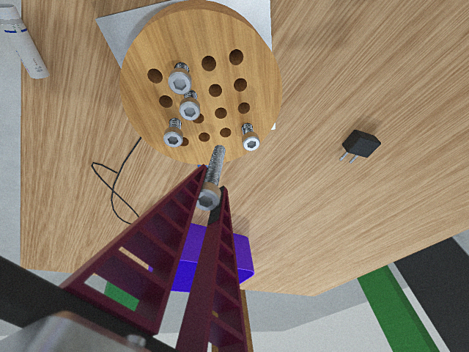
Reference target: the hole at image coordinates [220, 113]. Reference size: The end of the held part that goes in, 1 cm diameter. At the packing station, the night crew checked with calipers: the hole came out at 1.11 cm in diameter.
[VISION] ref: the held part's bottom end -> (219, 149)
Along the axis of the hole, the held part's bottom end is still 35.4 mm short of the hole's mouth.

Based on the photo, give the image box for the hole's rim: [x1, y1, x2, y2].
[214, 107, 227, 118]
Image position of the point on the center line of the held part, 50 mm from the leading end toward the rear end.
(210, 184)
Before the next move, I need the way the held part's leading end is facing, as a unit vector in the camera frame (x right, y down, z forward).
[0.06, -0.54, 0.84]
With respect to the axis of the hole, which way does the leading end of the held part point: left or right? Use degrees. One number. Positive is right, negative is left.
+9
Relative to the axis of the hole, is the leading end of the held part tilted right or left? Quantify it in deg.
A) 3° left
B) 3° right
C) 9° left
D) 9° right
D
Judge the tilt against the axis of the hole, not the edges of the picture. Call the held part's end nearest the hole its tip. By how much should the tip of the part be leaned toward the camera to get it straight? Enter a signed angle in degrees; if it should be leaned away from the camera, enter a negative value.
14°
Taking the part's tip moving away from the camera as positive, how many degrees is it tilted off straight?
14°
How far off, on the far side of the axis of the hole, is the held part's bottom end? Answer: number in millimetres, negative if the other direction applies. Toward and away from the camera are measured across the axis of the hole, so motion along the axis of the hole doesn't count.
+13
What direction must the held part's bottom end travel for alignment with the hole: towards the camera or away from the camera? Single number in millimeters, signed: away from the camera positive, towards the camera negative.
-13
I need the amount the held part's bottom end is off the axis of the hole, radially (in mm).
14 mm
